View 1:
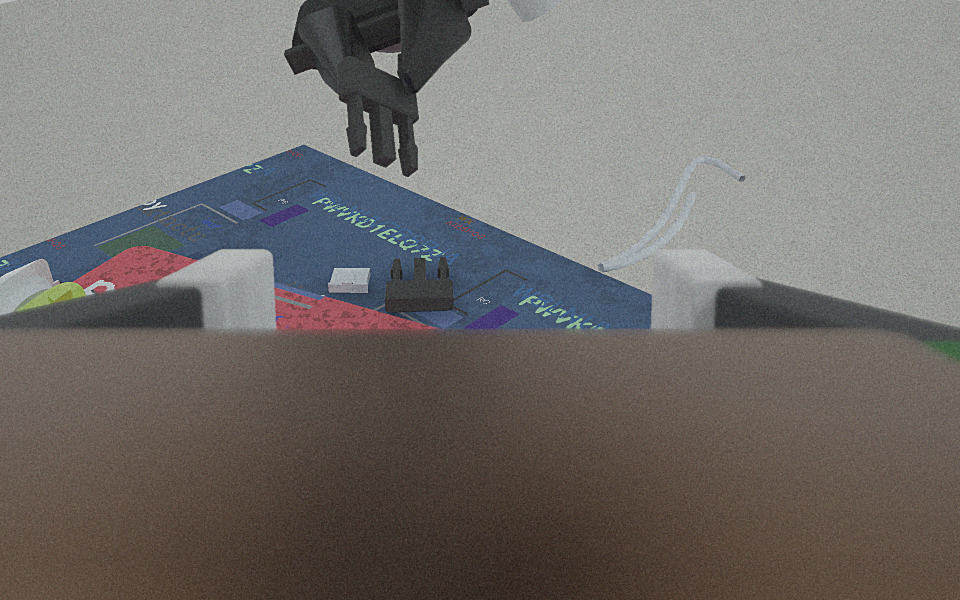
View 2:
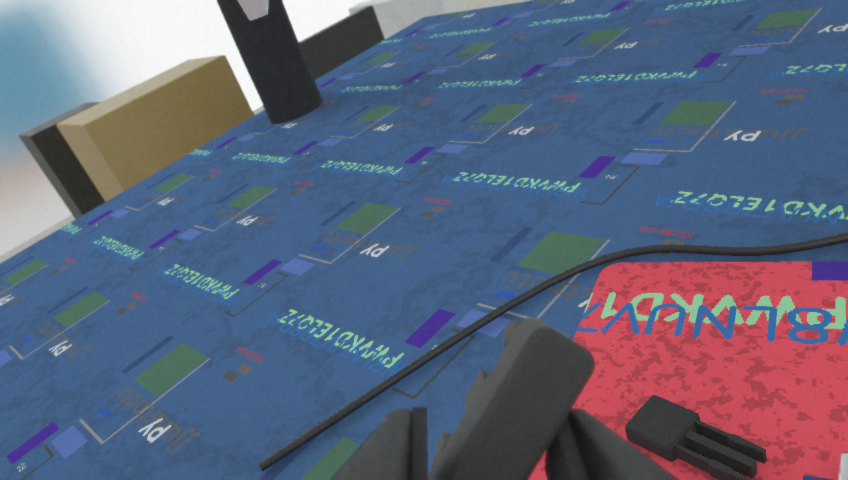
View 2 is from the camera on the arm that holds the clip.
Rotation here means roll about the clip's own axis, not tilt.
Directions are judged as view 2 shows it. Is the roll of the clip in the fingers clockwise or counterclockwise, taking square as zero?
Clockwise
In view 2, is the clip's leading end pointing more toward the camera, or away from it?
Away
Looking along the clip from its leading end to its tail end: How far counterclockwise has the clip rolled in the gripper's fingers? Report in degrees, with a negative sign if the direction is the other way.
31
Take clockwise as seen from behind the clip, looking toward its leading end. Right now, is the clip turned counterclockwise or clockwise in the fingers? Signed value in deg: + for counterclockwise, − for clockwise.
-31
